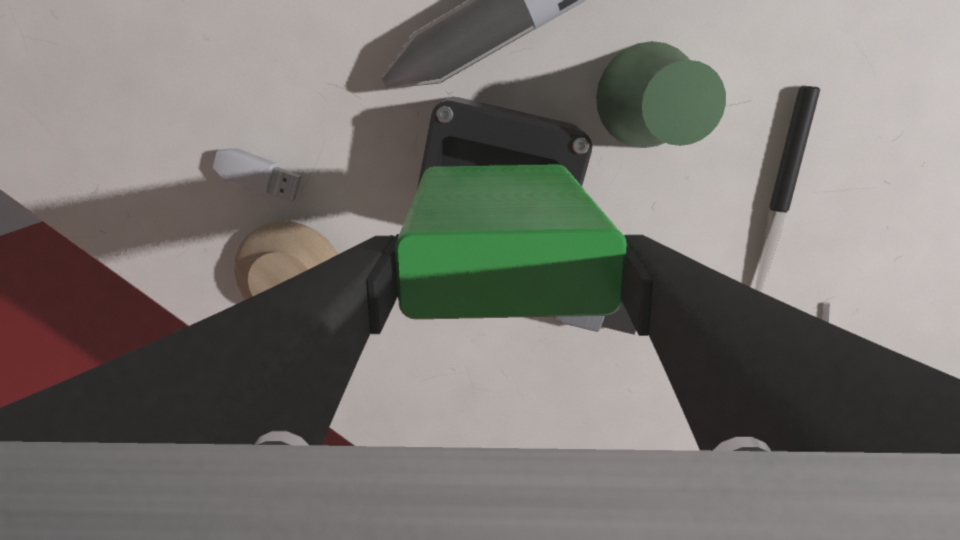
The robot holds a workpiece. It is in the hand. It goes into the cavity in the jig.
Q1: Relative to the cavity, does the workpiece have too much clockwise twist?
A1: No.

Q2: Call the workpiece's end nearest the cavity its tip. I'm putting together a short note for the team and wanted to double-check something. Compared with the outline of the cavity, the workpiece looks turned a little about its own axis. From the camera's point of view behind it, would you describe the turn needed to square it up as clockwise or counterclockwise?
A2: Clockwise

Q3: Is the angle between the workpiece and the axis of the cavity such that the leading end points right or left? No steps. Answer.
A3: left

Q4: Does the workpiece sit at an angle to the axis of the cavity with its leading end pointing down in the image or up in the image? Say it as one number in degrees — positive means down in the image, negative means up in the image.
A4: -0.6

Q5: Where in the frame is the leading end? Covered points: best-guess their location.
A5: [495, 194]

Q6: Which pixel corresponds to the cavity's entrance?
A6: [497, 173]

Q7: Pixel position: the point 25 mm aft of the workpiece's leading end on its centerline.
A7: [499, 212]

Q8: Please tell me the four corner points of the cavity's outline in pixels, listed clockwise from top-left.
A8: [442, 133], [564, 161], [550, 212], [431, 185]

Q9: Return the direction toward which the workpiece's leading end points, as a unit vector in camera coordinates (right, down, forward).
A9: [-0.02, -0.32, 0.95]

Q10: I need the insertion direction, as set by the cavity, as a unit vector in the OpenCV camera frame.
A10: [0.03, -0.31, 0.95]

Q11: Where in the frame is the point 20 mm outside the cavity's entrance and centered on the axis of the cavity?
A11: [497, 183]

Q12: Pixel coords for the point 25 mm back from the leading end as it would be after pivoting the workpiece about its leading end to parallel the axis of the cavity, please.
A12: [495, 211]

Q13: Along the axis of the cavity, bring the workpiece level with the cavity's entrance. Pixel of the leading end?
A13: [496, 173]
